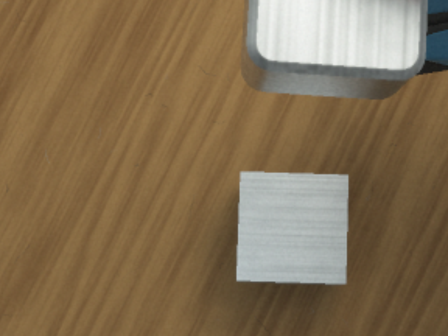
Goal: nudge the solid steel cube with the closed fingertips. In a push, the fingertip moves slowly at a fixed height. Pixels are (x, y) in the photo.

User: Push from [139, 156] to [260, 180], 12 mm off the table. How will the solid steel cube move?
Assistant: It slides, and turns clockwise by about 45° (seen from above).
